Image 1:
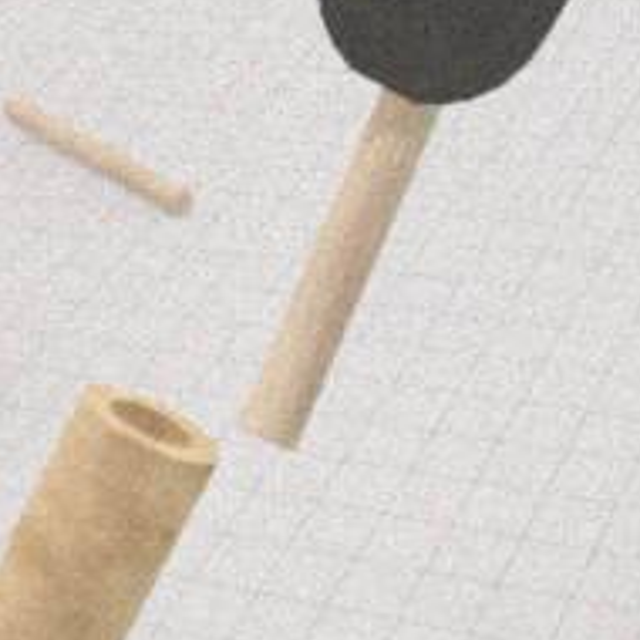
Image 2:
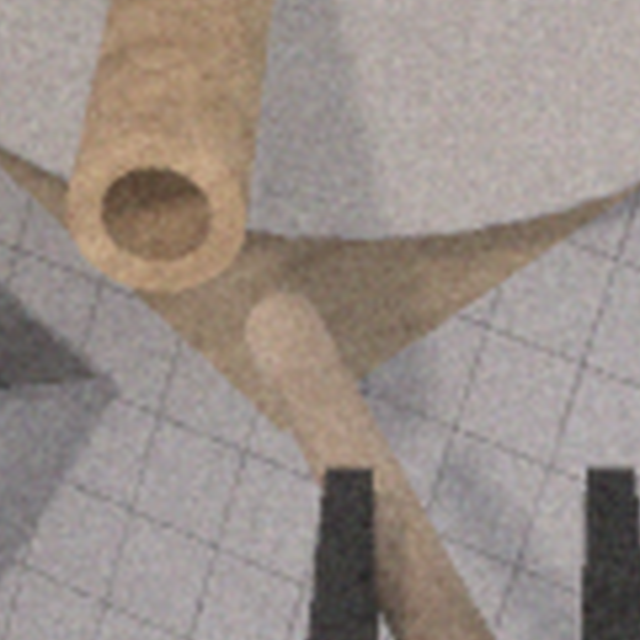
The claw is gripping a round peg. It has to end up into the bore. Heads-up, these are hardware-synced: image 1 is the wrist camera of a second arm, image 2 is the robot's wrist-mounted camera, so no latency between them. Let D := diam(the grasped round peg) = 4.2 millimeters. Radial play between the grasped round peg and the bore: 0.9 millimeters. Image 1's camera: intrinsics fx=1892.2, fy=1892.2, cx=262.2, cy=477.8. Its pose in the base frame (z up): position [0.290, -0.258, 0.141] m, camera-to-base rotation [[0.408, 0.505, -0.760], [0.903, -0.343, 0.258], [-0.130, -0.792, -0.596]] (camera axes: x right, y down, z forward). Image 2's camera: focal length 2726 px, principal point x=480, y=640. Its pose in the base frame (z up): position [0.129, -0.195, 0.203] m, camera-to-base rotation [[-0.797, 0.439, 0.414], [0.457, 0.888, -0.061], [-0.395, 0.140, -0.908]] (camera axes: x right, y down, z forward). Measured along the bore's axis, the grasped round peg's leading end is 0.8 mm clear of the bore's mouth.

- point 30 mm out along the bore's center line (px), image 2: x=97, y=565

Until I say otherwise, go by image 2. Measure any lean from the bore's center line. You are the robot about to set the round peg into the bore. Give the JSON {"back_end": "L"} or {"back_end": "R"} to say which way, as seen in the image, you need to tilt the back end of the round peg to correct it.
{"back_end": "L"}
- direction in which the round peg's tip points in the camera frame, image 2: [-0.30, -0.55, 0.78]
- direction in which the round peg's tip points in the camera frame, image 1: [-0.39, 0.92, -0.02]

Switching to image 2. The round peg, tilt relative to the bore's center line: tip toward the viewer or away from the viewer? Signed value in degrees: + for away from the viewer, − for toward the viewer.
+8.1

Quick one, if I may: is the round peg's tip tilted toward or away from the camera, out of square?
Away
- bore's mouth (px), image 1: x=152, y=423

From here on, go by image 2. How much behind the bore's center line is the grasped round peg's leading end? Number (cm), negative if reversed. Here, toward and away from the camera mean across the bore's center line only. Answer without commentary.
+0.55
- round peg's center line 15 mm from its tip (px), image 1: x=353, y=233
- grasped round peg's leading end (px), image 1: x=265, y=439
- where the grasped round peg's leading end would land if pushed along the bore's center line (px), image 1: x=260, y=449
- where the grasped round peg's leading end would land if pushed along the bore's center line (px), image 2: x=282, y=319
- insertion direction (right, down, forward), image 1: [-0.45, 0.85, 0.28]
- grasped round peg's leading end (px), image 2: x=281, y=327

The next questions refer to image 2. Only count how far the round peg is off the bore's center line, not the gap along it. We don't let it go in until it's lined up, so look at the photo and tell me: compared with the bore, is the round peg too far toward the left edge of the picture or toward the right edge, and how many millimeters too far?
Toward the right edge, 7.6 mm

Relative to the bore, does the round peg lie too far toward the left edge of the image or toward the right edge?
It lies too far toward the right edge.
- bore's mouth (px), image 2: x=156, y=215
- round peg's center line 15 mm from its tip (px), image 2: x=352, y=463
